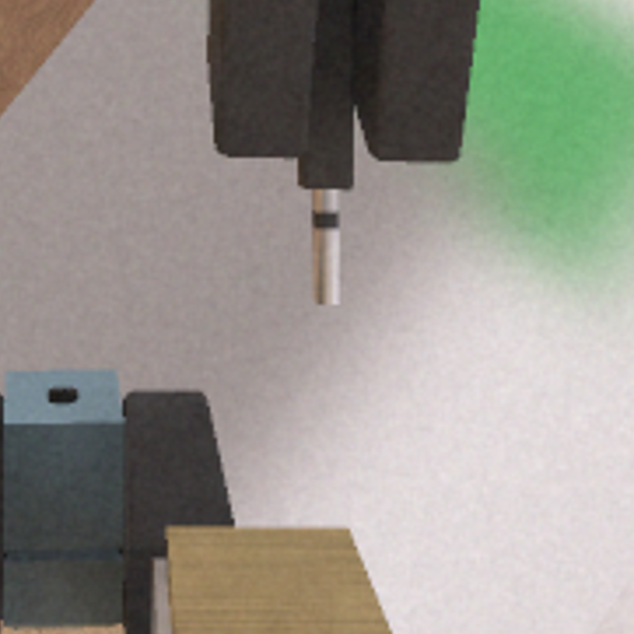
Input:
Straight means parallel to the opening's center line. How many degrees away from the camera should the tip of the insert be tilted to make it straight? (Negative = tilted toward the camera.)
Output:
9.5°
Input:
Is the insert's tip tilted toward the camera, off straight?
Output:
Yes.
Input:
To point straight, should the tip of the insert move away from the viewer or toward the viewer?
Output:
away
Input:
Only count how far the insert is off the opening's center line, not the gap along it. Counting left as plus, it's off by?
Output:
-30 mm
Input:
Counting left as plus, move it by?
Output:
30 mm
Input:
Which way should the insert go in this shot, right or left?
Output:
It should go left.
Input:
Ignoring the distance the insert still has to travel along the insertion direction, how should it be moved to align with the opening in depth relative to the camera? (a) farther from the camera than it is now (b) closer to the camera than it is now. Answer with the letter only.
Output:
b
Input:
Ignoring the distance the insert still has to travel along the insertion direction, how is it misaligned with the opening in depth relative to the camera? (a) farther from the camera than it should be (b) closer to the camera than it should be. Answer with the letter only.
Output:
a
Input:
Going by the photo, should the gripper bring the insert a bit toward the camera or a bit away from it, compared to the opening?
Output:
A bit toward the camera, 7 mm.
